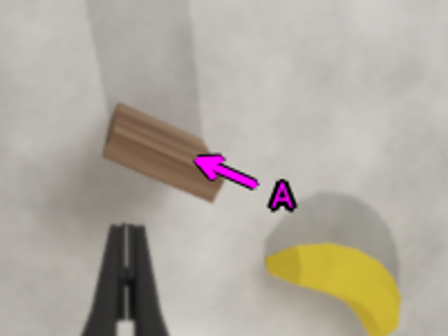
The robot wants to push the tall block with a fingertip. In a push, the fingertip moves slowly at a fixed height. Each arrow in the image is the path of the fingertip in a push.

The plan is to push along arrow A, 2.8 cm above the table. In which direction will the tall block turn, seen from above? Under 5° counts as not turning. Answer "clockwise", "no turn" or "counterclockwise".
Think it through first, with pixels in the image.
The push goes from [253, 184] to [199, 160].
In the image, it goes mostly left.
The center of mass is at [160, 146]. Projected to the push's height, it's at [159, 142].
The push's line passes through the center of mass.
Pushing left, through the center of mass, slides it with almost no turn.
Answer: no turn
